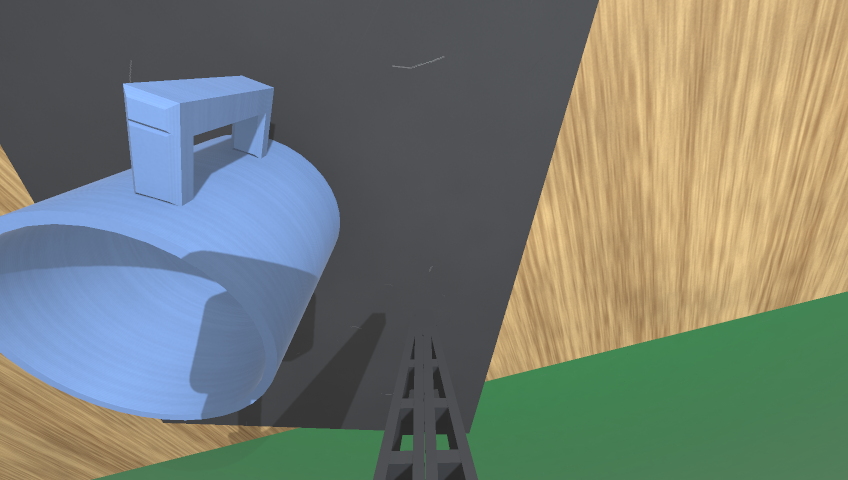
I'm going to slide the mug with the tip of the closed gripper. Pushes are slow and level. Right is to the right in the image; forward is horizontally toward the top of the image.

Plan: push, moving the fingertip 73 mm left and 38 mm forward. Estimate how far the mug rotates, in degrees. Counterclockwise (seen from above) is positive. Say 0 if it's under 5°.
12

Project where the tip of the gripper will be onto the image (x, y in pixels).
(230, 244)

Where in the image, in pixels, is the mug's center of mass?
(226, 238)

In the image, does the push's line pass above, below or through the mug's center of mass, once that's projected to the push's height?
Above it
